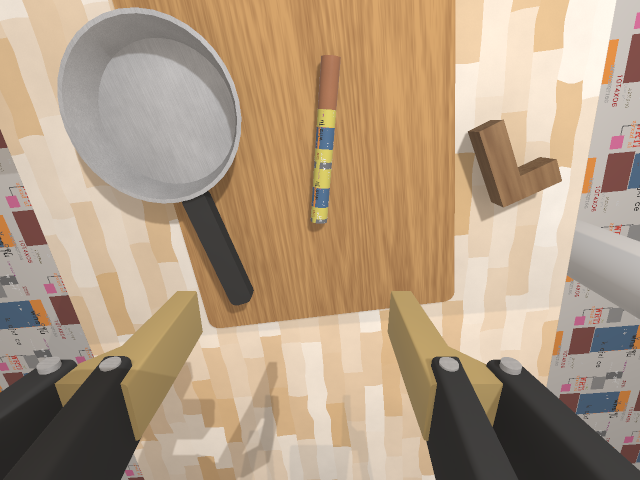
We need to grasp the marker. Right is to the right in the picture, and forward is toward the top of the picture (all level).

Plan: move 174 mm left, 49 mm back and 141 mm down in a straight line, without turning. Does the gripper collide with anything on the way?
No.
